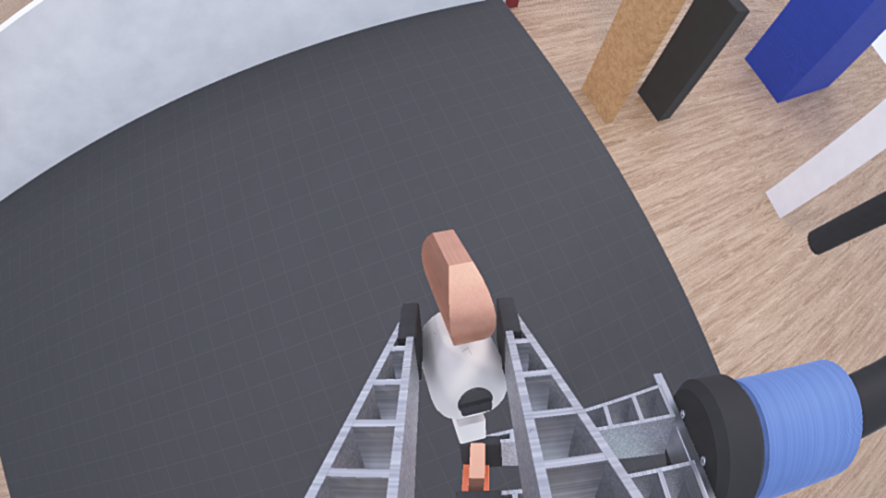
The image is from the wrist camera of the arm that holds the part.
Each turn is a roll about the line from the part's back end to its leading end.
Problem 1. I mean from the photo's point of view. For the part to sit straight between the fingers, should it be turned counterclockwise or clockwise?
Clockwise

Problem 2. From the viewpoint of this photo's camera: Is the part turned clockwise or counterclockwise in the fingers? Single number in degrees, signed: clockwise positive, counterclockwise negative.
-12.7

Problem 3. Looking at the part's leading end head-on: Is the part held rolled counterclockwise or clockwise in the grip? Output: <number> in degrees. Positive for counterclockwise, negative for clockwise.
-12.7
